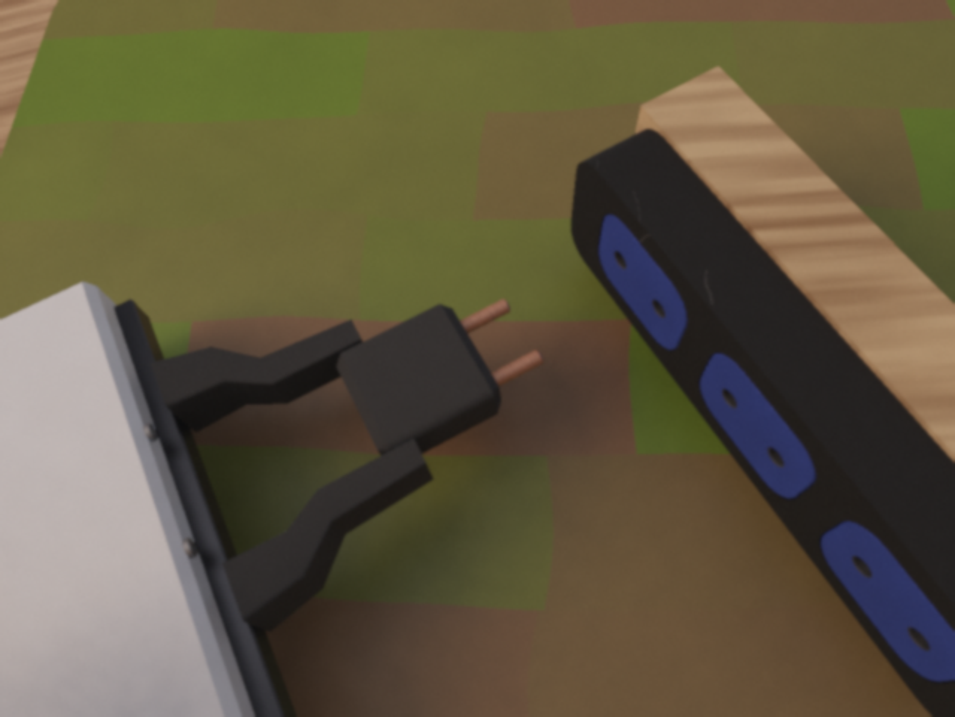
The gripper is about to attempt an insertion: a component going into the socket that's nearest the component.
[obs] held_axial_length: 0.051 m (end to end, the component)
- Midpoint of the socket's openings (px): (639, 283)
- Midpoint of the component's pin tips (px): (523, 330)
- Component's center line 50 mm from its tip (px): (364, 411)
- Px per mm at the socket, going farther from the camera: 1.4
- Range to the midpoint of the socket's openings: 23.0 cm
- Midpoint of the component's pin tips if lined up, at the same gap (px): (532, 342)
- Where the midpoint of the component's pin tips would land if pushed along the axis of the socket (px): (629, 272)
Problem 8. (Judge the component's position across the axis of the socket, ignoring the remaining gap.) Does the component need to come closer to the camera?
Yes.
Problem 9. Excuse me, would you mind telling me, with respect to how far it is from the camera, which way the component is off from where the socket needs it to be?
Too far from the camera
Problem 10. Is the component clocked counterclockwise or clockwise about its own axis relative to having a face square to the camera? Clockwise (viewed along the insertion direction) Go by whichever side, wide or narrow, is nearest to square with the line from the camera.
Counterclockwise
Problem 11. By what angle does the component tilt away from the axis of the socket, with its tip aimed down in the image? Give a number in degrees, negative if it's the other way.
+1
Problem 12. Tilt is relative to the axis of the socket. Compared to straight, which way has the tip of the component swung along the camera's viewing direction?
Toward the camera
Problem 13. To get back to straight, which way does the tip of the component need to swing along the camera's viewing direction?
Away from the camera
